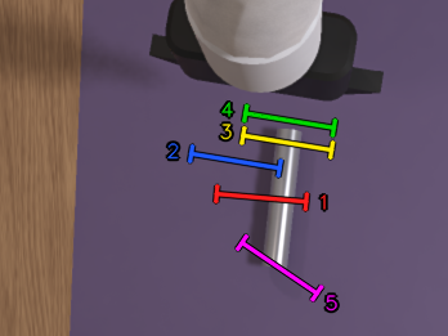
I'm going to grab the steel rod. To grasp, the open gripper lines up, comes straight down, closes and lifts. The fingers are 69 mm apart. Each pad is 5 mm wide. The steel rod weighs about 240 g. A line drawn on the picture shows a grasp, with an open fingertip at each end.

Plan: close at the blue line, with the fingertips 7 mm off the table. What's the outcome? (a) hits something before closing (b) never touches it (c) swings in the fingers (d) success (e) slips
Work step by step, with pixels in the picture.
Open fingertips: (191, 153) and (279, 168)
Way in: a finger hits the steel rod at (284, 169).
Answer: a
